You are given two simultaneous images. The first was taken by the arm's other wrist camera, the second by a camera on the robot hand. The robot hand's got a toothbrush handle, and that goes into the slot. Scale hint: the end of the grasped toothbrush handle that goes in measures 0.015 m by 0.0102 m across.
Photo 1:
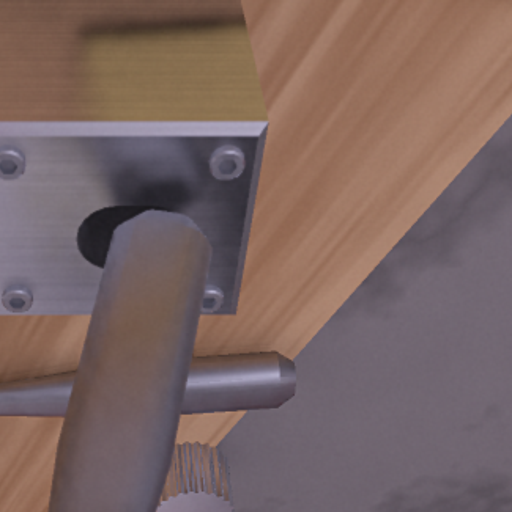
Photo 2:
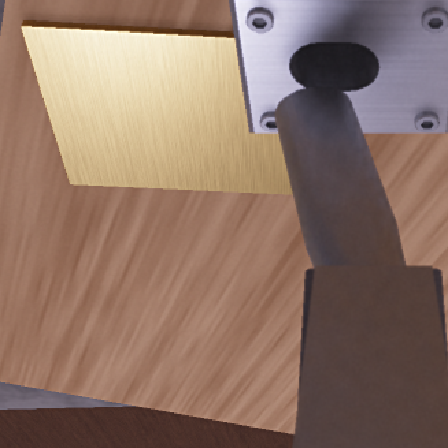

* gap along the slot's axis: 3.6 mm
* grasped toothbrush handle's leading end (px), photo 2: (310, 100)
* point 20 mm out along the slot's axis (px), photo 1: (137, 327)
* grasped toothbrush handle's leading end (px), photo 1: (166, 225)
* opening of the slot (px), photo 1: (132, 239)
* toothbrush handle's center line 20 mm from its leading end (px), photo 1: (141, 332)
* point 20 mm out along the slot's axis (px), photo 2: (331, 144)
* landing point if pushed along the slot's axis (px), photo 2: (311, 87)
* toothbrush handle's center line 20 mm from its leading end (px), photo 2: (329, 162)
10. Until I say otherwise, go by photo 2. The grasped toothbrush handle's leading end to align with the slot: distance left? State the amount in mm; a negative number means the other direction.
-4.4
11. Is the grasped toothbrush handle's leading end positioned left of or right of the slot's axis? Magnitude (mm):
4.4 mm left
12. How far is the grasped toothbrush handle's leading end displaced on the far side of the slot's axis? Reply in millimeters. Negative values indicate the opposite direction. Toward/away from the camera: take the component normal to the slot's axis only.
5.7
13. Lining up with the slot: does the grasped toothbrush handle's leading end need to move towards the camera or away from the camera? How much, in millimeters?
5.7 mm towards
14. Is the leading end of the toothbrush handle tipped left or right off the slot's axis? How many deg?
12 degrees left
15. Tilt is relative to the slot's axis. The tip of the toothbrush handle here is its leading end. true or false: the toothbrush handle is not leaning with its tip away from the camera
false
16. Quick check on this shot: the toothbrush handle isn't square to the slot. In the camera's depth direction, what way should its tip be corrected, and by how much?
Toward the camera, 12°
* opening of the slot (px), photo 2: (334, 67)
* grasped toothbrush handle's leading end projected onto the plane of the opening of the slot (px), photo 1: (164, 210)
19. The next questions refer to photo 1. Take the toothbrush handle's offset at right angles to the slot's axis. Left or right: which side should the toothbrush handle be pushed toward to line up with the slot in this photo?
left
